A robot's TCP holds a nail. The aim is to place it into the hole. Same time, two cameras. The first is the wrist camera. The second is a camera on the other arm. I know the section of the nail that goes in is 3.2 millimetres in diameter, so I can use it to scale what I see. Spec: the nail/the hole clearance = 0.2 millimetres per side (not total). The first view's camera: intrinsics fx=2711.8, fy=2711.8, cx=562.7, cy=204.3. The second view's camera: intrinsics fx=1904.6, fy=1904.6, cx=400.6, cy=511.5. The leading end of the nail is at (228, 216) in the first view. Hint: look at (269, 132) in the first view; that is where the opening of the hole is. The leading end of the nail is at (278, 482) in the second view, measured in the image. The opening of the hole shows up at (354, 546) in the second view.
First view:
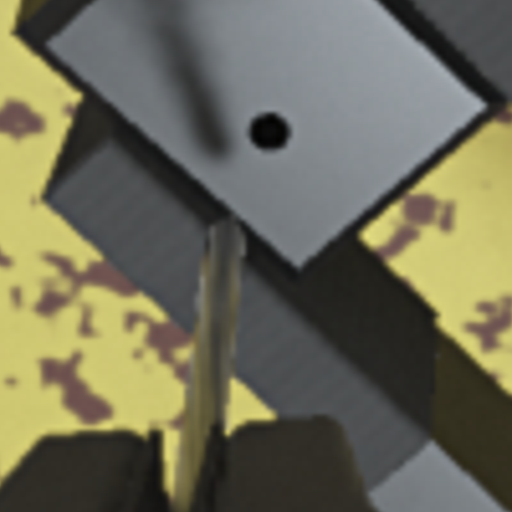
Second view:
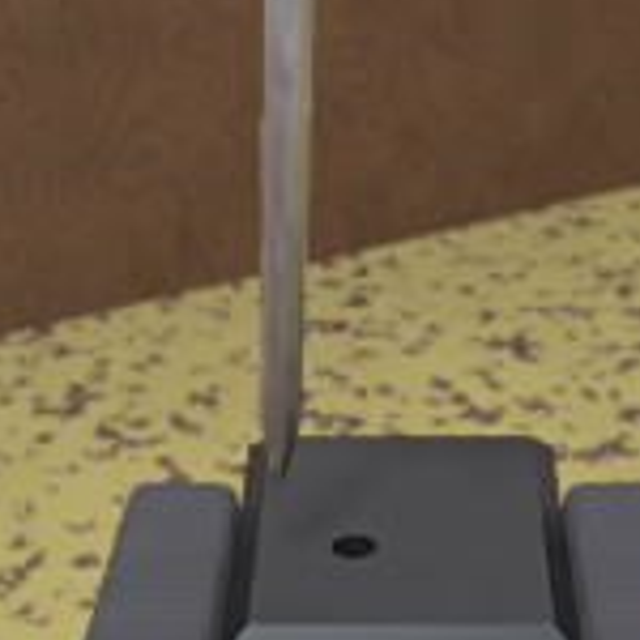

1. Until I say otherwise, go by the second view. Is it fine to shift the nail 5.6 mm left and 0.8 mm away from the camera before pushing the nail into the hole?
Not yet. That move goes the wrong way. Tilt the nail's rear end 3 deg left and 3 deg toward the camera, pivoting on its leading end. Shift the nail 5.6 mm right and 0.8 mm away from the camera. Then guide it straight in.
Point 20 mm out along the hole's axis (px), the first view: (262, 245)
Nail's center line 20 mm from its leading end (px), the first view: (216, 320)
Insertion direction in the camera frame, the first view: [-0.07, -0.46, 0.88]
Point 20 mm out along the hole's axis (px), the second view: (351, 310)
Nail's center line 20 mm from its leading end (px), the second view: (284, 228)
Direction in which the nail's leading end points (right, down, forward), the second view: [-0.05, 0.89, 0.45]
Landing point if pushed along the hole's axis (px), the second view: (281, 554)
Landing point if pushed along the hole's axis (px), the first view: (231, 181)
